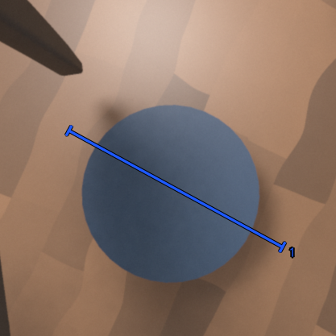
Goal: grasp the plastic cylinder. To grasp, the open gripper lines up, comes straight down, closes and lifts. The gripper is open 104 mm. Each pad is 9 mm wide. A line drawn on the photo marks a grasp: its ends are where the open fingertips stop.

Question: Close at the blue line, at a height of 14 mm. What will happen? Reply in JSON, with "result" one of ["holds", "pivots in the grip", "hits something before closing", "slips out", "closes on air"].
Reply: {"result": "holds"}
